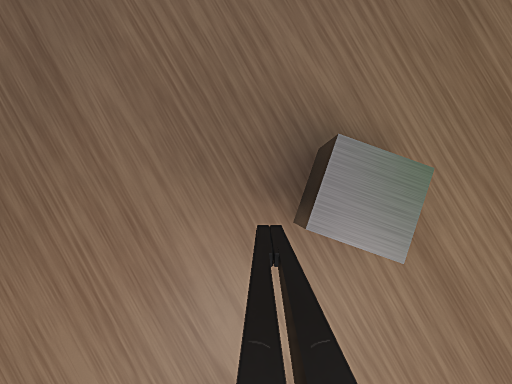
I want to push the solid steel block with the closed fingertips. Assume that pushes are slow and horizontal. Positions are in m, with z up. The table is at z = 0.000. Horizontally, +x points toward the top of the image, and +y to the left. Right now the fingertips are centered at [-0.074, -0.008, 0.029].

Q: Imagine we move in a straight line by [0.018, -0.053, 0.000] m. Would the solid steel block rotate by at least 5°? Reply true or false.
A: true

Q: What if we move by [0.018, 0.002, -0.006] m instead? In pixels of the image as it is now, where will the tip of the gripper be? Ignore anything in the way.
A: [265, 199]

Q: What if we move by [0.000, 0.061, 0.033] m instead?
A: [128, 242]
